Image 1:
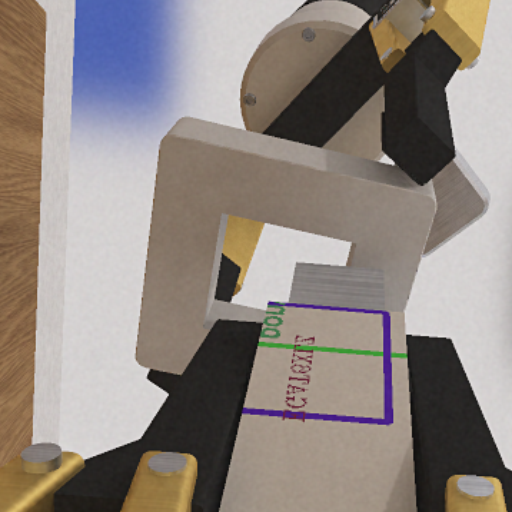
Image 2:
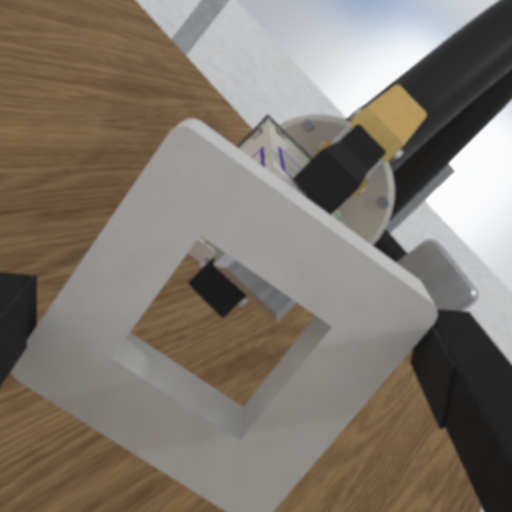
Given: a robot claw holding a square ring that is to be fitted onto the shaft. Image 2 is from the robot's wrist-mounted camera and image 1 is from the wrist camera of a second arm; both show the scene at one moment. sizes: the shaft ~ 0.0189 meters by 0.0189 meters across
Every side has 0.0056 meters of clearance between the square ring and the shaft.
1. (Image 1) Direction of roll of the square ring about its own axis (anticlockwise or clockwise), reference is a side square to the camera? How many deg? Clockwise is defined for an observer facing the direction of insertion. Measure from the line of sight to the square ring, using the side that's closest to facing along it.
1° clockwise
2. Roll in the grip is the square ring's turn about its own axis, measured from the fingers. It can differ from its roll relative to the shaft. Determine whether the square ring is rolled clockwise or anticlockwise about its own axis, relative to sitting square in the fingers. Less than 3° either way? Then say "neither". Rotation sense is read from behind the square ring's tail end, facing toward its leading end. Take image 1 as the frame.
Clockwise
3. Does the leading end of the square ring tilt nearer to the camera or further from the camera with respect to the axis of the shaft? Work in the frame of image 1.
Nearer
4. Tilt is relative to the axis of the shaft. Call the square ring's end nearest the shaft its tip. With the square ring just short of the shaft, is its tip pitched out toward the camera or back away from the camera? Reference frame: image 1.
Out toward the camera
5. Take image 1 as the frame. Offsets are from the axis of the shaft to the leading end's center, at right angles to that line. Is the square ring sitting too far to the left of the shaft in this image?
Yes
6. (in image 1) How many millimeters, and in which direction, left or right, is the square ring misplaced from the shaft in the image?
14 mm, left
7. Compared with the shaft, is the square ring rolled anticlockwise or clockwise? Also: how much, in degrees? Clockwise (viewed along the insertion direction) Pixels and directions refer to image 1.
9° anticlockwise
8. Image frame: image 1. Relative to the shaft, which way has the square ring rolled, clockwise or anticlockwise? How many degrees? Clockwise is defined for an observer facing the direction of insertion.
9° anticlockwise
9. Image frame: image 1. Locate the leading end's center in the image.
(277, 287)
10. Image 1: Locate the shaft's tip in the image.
(337, 298)
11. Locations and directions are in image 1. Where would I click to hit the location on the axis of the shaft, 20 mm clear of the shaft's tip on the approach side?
(340, 254)
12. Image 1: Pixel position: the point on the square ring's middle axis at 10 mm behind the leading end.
(282, 267)
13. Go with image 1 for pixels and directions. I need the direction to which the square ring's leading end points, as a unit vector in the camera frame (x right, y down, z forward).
[-0.02, 0.47, -0.88]
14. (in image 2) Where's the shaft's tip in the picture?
(276, 267)
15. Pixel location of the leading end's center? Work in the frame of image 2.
(226, 315)
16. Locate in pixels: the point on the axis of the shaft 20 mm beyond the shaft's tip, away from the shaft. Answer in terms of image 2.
(279, 304)
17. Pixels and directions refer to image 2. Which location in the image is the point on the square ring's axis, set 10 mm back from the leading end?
(222, 334)
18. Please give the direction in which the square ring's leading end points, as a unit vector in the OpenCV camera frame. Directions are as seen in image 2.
[0.02, -0.28, 0.96]
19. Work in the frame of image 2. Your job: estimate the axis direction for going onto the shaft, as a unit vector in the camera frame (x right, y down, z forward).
[-0.02, -0.32, 0.95]
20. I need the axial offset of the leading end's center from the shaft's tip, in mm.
4
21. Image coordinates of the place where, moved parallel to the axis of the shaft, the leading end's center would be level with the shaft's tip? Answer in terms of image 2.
(226, 307)
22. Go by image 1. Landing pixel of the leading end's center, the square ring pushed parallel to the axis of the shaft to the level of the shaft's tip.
(275, 297)
